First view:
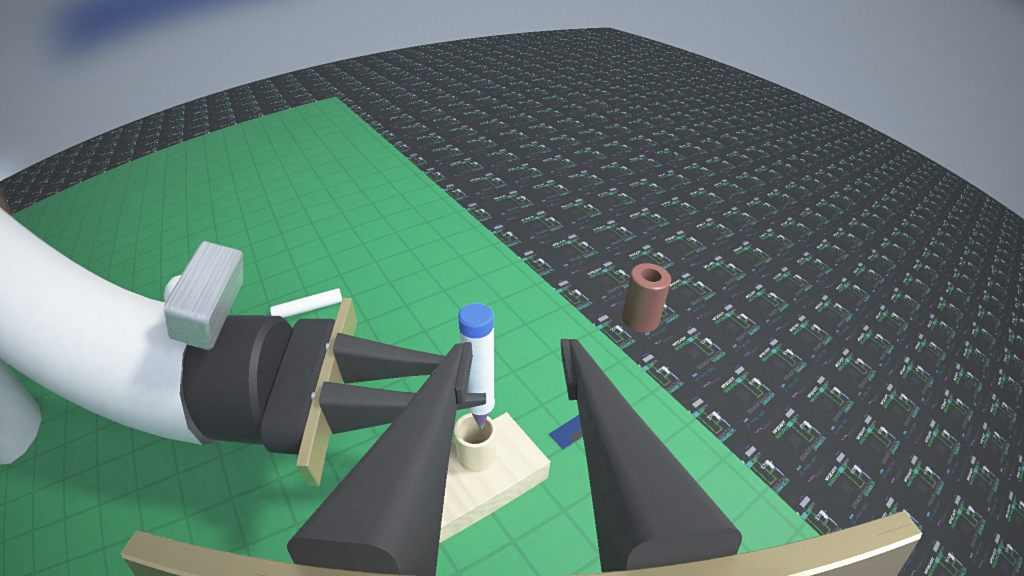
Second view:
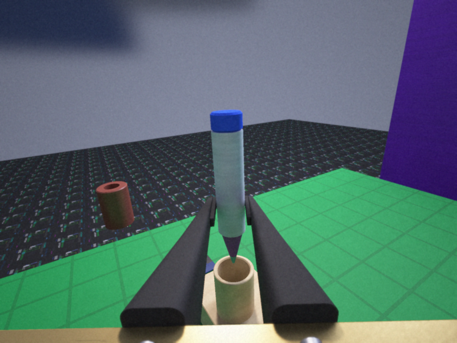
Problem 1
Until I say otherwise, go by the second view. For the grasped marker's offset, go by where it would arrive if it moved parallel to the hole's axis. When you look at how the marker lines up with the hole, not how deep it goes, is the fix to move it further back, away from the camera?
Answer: No
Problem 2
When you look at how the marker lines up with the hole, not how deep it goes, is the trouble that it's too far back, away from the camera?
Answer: Yes
